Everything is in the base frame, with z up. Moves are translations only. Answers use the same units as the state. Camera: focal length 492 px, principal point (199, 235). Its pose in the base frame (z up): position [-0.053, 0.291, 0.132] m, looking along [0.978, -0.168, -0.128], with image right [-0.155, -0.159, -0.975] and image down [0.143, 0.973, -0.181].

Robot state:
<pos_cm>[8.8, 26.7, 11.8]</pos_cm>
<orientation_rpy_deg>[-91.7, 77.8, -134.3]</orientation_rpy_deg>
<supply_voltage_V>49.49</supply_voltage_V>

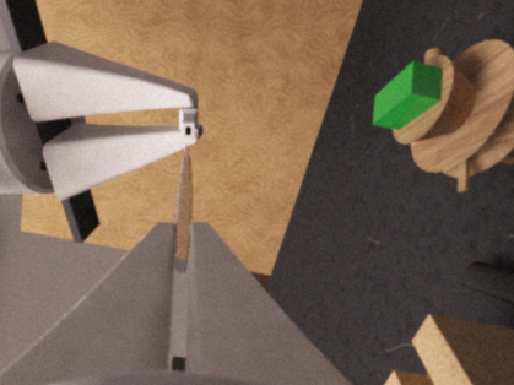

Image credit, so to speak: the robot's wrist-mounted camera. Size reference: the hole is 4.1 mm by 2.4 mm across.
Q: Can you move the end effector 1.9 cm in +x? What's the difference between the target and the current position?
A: [1.9, 0.0, 0.0]
